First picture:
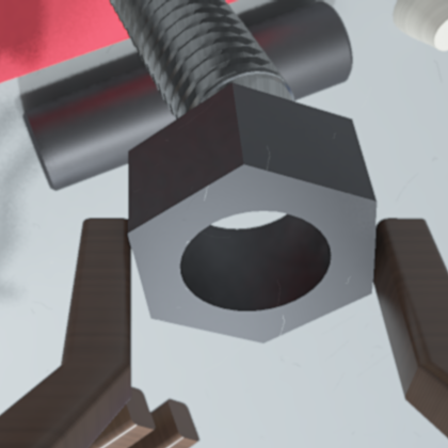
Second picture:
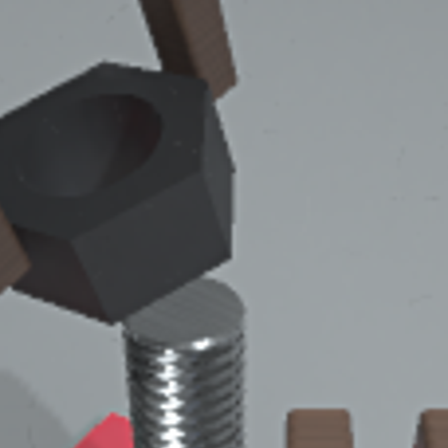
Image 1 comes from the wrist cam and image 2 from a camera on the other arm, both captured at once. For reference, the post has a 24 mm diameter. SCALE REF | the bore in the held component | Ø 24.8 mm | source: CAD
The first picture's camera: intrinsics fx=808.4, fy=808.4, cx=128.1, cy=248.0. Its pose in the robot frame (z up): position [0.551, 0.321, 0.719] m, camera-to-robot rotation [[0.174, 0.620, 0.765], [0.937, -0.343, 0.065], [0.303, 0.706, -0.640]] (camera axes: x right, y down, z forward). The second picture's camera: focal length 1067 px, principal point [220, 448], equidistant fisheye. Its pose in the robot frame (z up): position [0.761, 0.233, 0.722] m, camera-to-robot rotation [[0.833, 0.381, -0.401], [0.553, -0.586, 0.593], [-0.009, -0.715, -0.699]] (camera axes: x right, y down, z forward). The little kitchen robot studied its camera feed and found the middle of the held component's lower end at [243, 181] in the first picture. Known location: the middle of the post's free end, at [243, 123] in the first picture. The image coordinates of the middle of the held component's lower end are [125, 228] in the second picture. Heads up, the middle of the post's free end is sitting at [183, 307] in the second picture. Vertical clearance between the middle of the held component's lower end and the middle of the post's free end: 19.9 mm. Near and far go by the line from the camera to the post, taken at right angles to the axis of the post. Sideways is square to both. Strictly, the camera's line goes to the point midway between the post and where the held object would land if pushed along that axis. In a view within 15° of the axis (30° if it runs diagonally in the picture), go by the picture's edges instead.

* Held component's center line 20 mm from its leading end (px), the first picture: [254, 263]
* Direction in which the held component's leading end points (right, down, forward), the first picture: [0.00, -0.73, 0.68]
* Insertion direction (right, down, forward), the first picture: [-0.30, -0.71, 0.64]
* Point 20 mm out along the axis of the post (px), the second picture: [179, 217]
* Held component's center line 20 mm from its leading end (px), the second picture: [89, 144]
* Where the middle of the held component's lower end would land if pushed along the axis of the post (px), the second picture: [132, 319]
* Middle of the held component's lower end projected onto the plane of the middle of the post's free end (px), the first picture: [203, 115]
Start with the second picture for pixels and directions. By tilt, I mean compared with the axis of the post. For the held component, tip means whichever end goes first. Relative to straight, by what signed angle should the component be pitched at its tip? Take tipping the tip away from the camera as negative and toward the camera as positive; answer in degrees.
+11°
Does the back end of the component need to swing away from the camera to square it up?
Yes
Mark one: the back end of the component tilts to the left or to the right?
left
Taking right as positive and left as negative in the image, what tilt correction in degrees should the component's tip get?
-14°
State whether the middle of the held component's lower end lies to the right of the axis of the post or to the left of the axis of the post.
Left
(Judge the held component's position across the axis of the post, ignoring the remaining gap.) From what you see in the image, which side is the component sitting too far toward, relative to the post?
The left
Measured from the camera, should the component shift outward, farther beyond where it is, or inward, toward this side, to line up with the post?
Outward
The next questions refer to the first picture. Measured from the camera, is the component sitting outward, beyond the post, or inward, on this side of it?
Inward
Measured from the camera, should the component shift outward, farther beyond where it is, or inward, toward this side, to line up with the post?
Outward
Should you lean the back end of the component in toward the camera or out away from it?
away
